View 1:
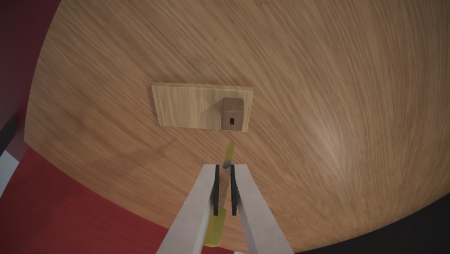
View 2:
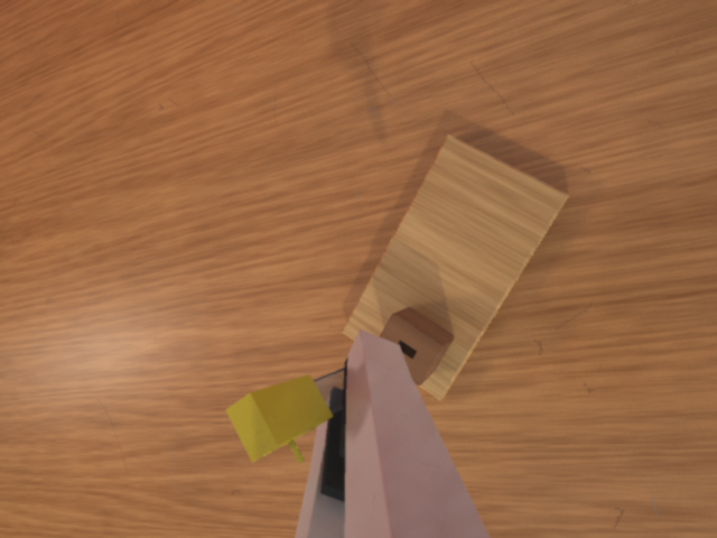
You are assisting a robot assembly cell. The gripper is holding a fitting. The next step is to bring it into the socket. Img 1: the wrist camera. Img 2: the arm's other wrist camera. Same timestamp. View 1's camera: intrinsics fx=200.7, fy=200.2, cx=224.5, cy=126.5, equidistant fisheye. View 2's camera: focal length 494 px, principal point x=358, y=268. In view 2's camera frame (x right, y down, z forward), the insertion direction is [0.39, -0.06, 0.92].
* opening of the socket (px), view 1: x=232, y=121
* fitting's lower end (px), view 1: x=231, y=143
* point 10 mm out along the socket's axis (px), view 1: x=231, y=131
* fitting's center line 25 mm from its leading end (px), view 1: x=224, y=176
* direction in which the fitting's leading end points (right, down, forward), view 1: [0.16, -0.71, 0.69]
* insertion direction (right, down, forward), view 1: [0.05, -0.69, 0.72]
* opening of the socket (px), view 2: x=406, y=349
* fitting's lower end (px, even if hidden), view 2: x=386, y=369
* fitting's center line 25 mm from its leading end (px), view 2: x=352, y=384
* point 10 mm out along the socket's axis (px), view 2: x=396, y=356
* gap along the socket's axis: 22.3 mm
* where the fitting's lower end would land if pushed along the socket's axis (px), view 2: x=410, y=352
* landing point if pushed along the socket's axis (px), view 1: x=232, y=120

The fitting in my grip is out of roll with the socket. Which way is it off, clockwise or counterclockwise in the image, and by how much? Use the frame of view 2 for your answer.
Clockwise, by 24°.

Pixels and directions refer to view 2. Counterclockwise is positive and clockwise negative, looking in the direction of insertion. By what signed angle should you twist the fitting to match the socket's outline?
+24°

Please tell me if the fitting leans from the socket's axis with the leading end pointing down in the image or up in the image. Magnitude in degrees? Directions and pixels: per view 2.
7° down

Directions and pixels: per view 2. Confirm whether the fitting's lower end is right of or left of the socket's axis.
right

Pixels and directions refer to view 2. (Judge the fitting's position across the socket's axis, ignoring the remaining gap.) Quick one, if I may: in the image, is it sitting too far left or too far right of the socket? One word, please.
right

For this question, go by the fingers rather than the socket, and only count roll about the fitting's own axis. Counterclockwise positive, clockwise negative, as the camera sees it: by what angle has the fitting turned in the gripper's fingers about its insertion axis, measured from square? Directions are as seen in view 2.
-27°

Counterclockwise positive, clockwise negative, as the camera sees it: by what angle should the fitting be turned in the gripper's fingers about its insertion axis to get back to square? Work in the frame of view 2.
27°

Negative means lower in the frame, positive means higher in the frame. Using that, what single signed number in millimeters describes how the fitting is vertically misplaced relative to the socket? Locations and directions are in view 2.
-0.7 mm

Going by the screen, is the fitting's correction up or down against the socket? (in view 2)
The correction is up on the screen.

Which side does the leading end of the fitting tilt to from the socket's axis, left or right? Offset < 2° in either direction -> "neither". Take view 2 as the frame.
neither

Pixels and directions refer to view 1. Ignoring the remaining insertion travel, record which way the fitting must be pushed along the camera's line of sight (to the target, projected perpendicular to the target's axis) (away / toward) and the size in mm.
Away, 1.5 mm

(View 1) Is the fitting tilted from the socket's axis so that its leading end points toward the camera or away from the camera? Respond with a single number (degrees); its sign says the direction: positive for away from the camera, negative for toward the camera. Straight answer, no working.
-2

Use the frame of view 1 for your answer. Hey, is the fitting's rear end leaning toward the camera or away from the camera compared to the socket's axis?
away
